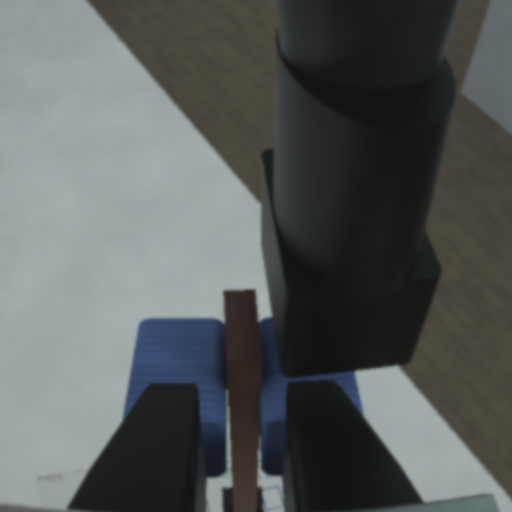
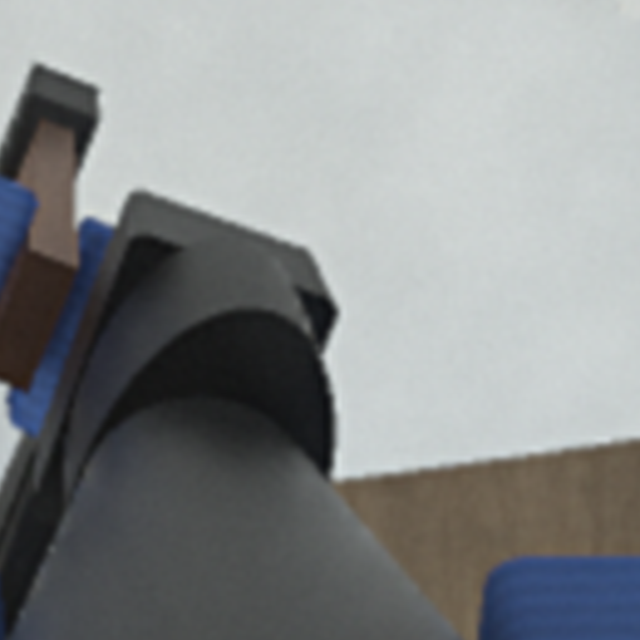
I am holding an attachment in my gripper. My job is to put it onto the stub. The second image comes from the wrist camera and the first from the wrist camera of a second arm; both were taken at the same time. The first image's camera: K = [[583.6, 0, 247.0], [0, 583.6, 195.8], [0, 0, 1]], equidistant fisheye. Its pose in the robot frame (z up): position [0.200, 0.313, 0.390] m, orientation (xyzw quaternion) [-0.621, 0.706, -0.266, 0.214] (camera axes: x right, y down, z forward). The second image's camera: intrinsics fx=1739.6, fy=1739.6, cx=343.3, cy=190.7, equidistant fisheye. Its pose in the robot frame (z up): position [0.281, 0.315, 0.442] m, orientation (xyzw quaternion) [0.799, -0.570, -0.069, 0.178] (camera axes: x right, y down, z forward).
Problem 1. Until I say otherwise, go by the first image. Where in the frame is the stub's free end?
(241, 323)
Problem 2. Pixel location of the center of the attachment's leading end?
(331, 298)
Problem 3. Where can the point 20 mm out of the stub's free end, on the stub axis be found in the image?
(240, 172)
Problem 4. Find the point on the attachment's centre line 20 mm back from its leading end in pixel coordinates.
(350, 150)
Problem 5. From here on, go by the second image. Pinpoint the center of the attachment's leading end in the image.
(174, 349)
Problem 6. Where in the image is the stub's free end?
(28, 322)
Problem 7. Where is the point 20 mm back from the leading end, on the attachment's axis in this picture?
(187, 448)
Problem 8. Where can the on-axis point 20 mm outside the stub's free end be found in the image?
(22, 411)
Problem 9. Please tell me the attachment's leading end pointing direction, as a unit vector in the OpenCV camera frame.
[-0.13, -0.20, 0.97]
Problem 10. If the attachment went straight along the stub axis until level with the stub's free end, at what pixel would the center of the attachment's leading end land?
(173, 346)
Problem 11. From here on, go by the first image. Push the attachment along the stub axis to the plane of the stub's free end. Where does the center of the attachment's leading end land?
(330, 303)
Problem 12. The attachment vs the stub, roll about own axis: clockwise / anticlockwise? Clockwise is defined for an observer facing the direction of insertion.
Anticlockwise
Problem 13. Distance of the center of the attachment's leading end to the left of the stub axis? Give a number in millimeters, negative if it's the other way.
-10
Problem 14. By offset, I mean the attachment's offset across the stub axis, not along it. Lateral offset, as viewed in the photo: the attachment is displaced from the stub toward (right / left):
Right
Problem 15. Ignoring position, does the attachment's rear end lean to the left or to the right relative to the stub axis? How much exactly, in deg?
1° left
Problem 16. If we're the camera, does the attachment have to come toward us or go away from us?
toward us
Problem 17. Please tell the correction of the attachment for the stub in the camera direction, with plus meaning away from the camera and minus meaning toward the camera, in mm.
-4 mm
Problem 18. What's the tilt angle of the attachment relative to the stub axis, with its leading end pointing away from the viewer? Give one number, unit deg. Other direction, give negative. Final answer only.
1
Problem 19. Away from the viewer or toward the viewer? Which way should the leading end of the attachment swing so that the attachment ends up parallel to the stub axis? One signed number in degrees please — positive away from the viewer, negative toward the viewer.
-1
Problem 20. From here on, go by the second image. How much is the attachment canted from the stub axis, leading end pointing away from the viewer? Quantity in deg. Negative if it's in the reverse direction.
-1
